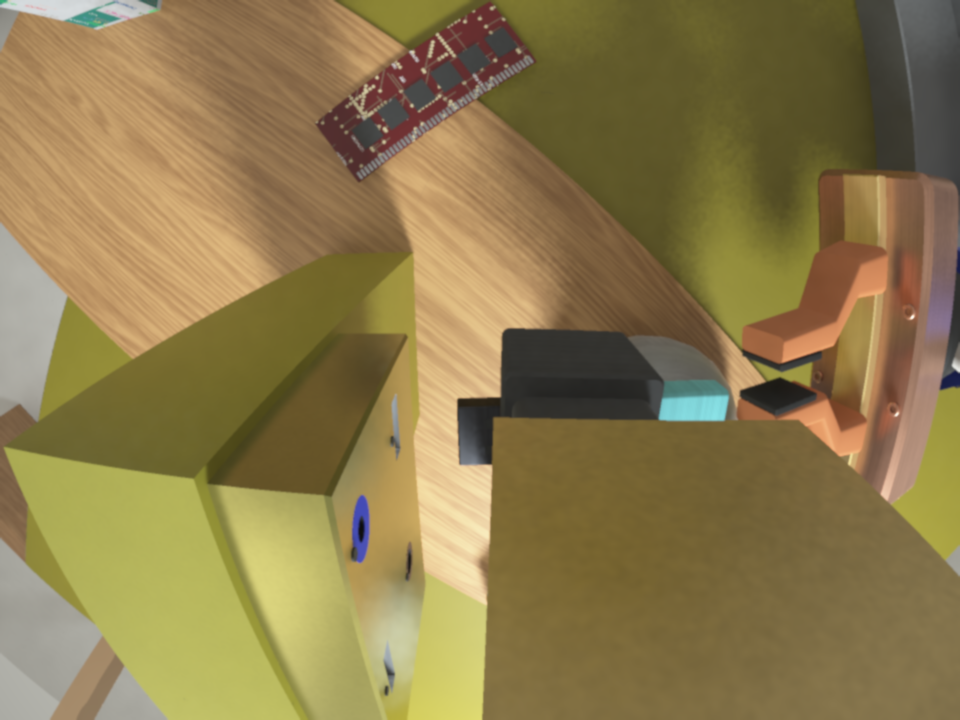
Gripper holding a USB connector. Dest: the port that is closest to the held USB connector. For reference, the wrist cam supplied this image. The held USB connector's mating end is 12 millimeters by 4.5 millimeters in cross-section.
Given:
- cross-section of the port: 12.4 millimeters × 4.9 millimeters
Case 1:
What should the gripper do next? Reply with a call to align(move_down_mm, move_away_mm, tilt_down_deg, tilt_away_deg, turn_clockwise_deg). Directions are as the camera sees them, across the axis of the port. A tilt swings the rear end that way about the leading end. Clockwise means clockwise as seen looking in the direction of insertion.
align(-0.6, 2.4, 2, -2, -2)

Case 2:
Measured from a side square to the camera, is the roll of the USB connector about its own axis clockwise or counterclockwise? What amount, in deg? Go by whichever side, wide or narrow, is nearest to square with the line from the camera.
counterclockwise, 27°
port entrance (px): (396, 427)
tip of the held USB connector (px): (457, 432)
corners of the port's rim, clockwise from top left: (396, 392), (400, 448), (396, 461), (391, 404)
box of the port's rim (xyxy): [391, 392, 400, 461]
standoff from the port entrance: 0.0120 m
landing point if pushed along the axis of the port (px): (393, 430)
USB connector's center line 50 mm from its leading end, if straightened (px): (712, 430)
